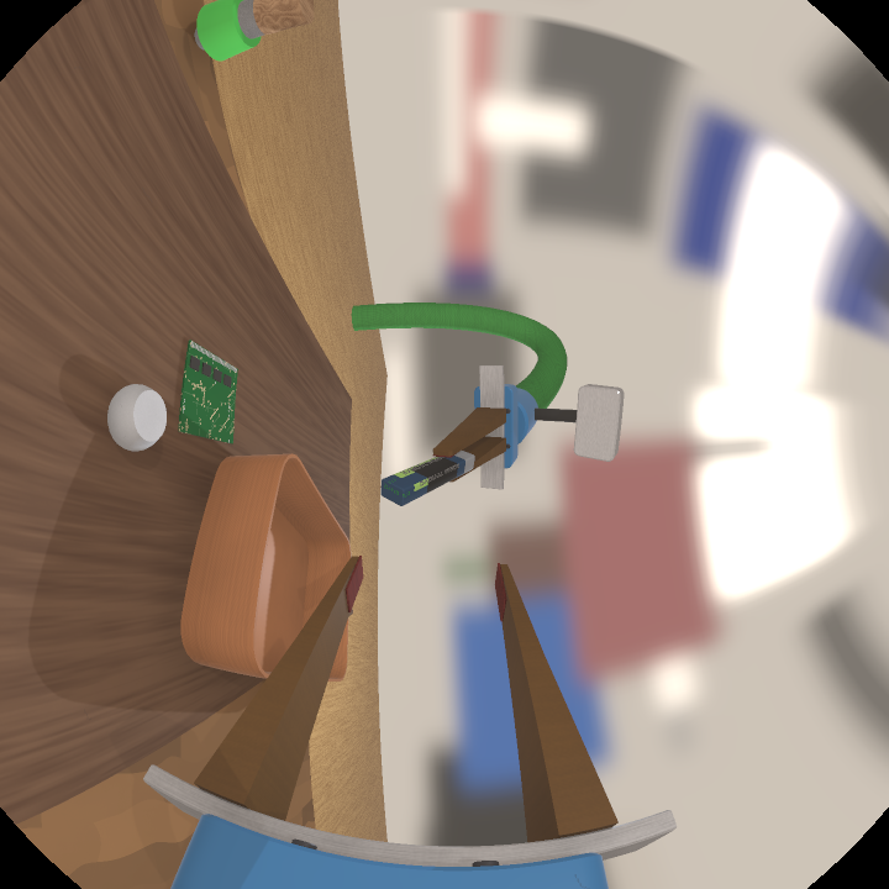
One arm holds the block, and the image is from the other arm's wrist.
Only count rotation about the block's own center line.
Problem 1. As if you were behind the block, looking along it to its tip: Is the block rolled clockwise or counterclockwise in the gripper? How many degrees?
counterclockwise, 12°

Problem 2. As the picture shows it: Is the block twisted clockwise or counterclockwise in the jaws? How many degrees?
clockwise, 12°

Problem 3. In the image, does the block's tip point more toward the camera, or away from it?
toward
